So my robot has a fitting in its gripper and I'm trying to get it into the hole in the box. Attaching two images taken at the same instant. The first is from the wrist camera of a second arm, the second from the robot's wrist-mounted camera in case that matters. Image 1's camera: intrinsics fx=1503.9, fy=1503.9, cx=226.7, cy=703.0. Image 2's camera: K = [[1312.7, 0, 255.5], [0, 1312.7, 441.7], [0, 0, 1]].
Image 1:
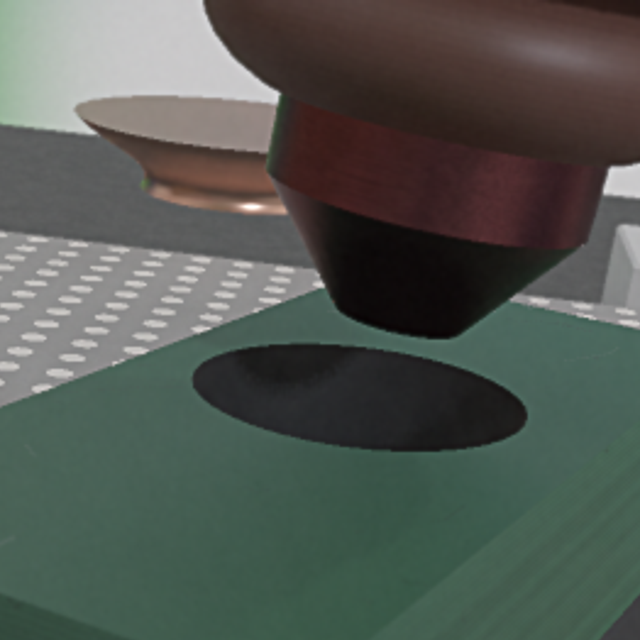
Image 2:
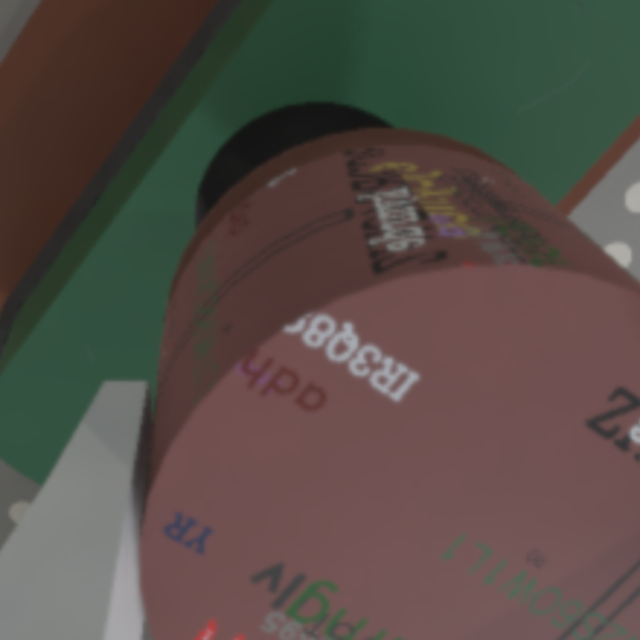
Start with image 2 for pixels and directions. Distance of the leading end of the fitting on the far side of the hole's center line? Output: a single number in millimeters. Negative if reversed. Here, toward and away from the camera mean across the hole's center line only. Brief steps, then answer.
Image 2: tip at [338, 244], hole at [315, 222]
Image 1: tip at [397, 318], hole at [359, 392]
Let g be the gap along the axis, d the offset away from image 2's camera, and s the offset to the right in image 2
s ≈ 2.5 mm
In image 2 it looks 3.0 mm out along the axis: 0.38 g + 0.93 d - 0.02 s = 3.0
In image 1 it looks 6.8 mm out along the axis: 0.96 g - 0.27 d + 0.1 s = 6.8
Solving: g = 6.9 mm, d = 0.4 mm
Answer: +0.4

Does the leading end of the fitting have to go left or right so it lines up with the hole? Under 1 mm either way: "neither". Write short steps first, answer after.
Tip at [338, 244], hole at [315, 222]
Gap along the axis ≈ 7.0 mm
Pushed straight in, it lands at [336, 222]
Its miss has a component of 20.2 px right
Scale that way ≈ 7.94 px/mm
Offset = 20.2 / 7.94 = 2.5 mm
Answer: Left

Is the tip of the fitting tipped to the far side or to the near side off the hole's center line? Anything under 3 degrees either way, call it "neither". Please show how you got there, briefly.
Tip at [338, 244]
50 mm back along its center line: [422, 465]
If it were straight, that would be at [365, 465]
The difference has a component of 7.8 px to the far side
At about 9.41 px/mm, that's 7.8 / 9.41 = 0.8 mm
Its tail end leans asin(0.8 / 50) = 1° that way, so its tip points to the near side
Answer: neither

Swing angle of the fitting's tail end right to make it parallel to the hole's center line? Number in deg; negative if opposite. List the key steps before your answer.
Tip at [338, 244]
50 mm back along its center line: [422, 465]
If it were straight, that would be at [365, 465]
The difference has a component of 56.7 px right
At about 11.25 px/mm, that's 56.7 / 11.25 = 5.0 mm
Its tail end leans asin(5.0 / 50) = 6° that way, so its tip points left
Answer: -6
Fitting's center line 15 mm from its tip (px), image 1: [440, 144]
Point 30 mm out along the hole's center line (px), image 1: [406, 36]
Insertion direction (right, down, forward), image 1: [-0.09, 0.87, 0.49]
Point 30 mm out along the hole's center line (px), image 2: [324, 328]
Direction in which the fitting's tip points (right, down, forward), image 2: [-0.10, -0.52, 0.85]
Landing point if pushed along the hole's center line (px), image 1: [387, 394]
